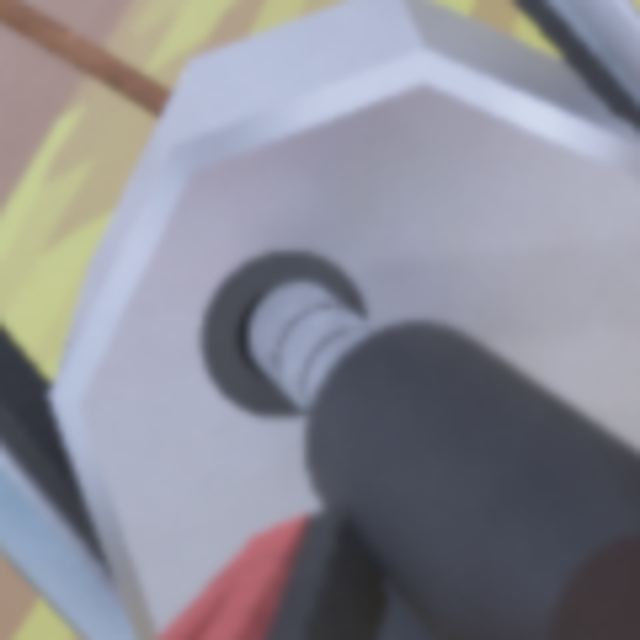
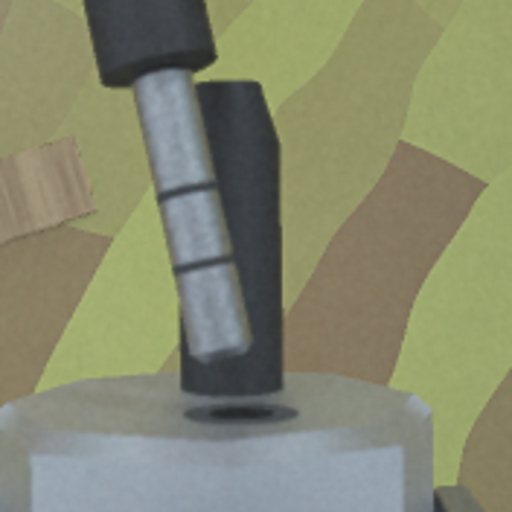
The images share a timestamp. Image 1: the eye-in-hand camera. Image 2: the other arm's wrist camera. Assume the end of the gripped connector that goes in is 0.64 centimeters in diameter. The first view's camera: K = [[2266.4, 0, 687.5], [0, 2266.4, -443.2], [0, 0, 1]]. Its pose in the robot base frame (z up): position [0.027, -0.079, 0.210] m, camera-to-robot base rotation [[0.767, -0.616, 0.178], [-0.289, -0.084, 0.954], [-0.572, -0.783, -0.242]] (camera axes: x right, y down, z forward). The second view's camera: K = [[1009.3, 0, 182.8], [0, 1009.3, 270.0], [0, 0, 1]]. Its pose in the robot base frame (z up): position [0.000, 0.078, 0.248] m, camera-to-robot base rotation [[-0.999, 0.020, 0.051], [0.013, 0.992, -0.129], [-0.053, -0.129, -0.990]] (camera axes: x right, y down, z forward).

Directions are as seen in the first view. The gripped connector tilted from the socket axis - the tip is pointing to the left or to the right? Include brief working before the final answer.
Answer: Tip at (293, 328)
50 mm back along its center line: (520, 530)
If it were straight, that would be at (307, 624)
The difference has a component of 218.9 px to the right
At about 21.11 px/mm, that's 218.9 / 21.11 = 10.4 mm
Its tail end leans asin(10.4 / 50) = 12° that way, so its tip points to the left
So: left
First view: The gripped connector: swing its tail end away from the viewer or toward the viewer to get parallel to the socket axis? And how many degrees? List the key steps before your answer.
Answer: Tip at (293, 328)
50 mm back along its center line: (520, 530)
If it were straight, that would be at (307, 624)
The difference has a component of 57.9 px toward the viewer
At about 21.27 px/mm, that's 57.9 / 21.27 = 2.7 mm
Its tail end leans asin(2.7 / 50) = 3° that way, so its tip points away from the viewer
So: away, 3 deg
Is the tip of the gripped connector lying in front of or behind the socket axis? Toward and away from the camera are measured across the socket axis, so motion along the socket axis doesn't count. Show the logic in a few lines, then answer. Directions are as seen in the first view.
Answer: The first view: tip at (293, 328), socket at (285, 334)
The second view: tip at (223, 357), socket at (240, 413)
Let g be the gap along the axis, d the offset away from the first view's camera, and s the offset to the right in the first view
s ≈ 0.6 mm
In the first view it looks -0.3 mm out along the axis: 0.27 g + 0.96 d - 0.01 s = -0.3
In the second view it looks 5.7 mm out along the axis: 0.98 g + 0.15 d + 0.11 s = 5.7
Solving: g = 6.1 mm, d = -2.0 mm
So: in front
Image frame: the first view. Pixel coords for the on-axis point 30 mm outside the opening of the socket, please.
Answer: (290, 479)
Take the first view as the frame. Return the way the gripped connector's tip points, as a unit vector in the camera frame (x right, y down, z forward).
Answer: [-0.38, 0.12, 0.92]
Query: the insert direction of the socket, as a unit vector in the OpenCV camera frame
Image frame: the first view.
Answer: [-0.18, 0.05, 0.98]
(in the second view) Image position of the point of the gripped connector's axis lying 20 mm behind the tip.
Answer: (180, 165)
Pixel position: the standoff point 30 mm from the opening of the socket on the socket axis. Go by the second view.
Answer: (235, 119)
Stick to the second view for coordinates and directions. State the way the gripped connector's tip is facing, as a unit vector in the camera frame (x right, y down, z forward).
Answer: [0.22, 0.98, -0.04]
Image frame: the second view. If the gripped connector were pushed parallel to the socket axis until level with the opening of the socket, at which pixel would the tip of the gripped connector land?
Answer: (224, 416)
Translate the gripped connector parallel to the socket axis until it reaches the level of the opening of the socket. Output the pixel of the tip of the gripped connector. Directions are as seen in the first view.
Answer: (292, 304)
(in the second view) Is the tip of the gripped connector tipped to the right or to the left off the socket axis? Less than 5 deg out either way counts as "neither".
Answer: right
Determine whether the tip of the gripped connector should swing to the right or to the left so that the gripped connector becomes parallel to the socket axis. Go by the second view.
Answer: left
